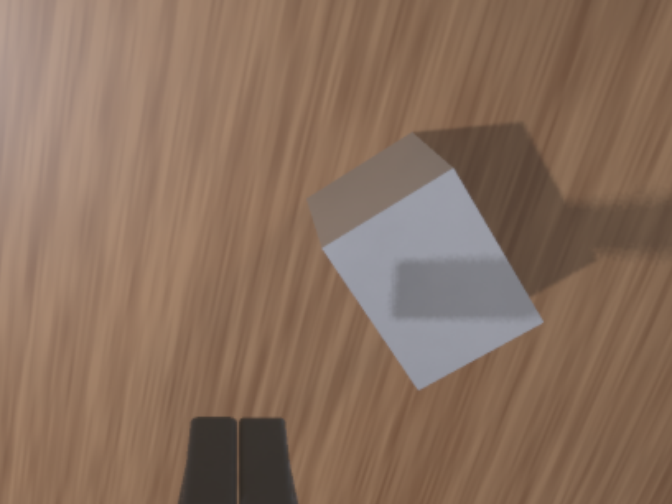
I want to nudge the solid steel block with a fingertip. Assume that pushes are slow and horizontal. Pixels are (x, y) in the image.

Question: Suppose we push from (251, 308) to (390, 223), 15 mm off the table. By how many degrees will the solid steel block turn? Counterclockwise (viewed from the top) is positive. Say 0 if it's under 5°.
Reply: -36
